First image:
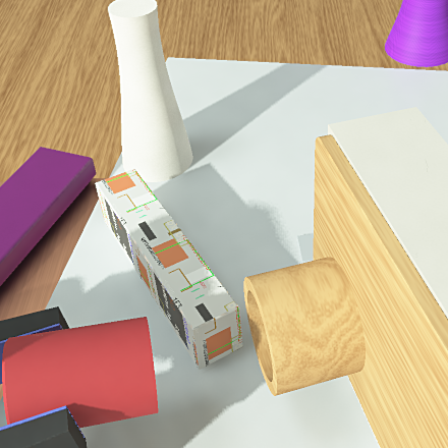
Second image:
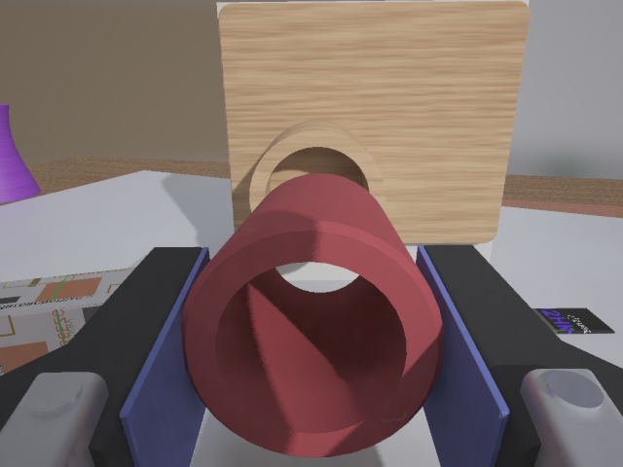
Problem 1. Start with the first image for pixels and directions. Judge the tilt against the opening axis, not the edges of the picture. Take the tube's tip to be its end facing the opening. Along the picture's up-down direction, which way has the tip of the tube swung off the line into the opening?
Downward

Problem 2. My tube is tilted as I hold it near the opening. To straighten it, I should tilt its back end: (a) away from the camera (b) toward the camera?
a

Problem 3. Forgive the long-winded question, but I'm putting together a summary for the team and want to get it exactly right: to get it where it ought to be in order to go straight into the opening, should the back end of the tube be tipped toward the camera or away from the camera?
Away
